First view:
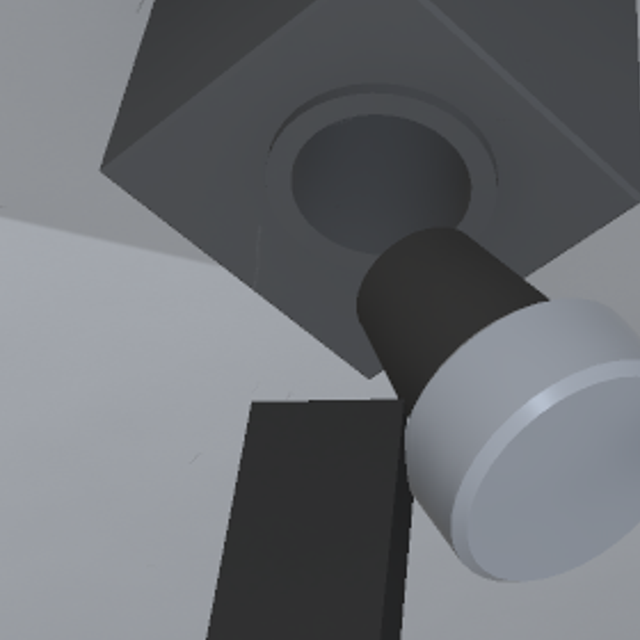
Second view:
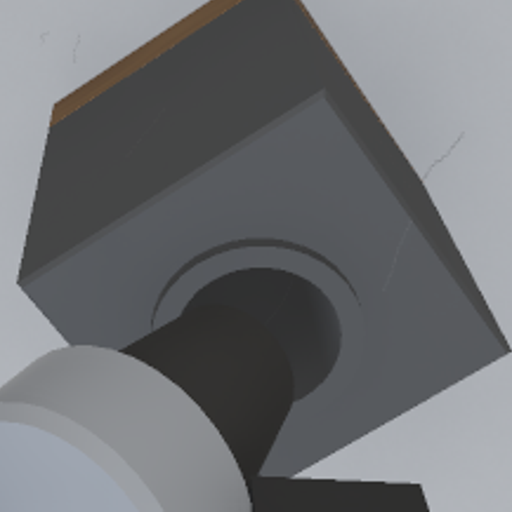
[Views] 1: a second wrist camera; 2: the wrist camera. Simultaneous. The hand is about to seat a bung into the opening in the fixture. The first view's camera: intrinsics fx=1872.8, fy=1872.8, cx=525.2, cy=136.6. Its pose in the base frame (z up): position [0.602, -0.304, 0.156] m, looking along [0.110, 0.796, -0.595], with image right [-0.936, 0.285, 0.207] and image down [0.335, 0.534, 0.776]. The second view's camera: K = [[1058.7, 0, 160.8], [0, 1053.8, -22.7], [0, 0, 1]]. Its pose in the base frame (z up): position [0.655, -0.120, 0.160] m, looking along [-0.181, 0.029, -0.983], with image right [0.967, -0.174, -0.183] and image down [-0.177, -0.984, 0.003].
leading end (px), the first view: (418, 285)
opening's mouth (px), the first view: (381, 186)
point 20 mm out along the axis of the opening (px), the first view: (363, 324)
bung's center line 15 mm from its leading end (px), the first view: (497, 379)
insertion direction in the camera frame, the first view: [0.02, -0.61, 0.79]
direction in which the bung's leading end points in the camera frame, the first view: [-0.51, -0.52, 0.68]
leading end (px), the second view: (230, 369)
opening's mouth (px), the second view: (258, 340)
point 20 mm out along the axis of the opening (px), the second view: (280, 477)
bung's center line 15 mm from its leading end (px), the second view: (149, 455)
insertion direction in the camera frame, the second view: [-0.01, -0.29, 0.96]
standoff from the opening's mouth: 10.3 mm
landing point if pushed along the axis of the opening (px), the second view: (223, 307)
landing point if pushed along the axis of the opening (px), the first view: (425, 216)
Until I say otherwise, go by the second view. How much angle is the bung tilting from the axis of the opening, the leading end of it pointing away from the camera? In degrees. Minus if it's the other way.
9
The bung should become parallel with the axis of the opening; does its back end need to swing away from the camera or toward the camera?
away
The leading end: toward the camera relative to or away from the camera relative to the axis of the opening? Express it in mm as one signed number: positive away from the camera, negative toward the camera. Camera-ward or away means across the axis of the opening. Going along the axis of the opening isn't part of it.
-4.7
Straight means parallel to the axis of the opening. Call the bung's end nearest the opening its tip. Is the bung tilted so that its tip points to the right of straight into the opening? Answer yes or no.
yes
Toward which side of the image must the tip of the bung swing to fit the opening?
Left
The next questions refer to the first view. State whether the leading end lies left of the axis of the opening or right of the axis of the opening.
right
